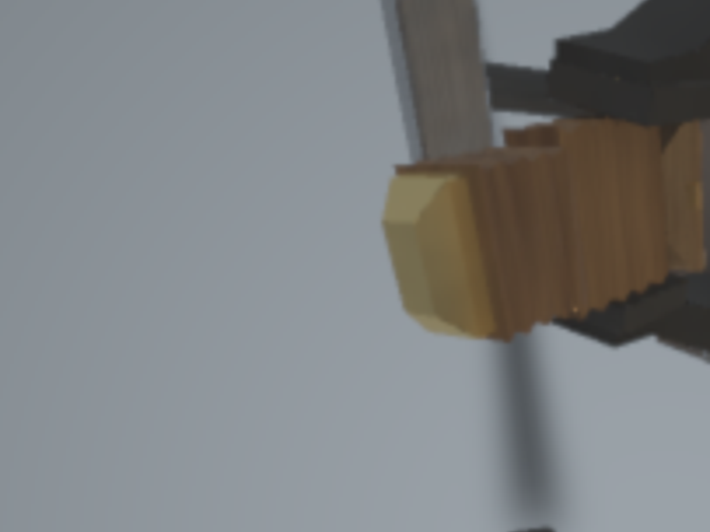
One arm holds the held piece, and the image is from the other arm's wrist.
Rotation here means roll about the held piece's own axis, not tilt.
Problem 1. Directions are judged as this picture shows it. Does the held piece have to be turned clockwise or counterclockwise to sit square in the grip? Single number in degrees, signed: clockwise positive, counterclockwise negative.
13.0

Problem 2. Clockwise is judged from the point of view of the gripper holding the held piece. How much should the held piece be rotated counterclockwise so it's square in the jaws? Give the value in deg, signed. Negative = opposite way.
13.0

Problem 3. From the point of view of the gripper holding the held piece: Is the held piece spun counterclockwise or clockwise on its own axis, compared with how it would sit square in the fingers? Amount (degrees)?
Clockwise, 13.0°
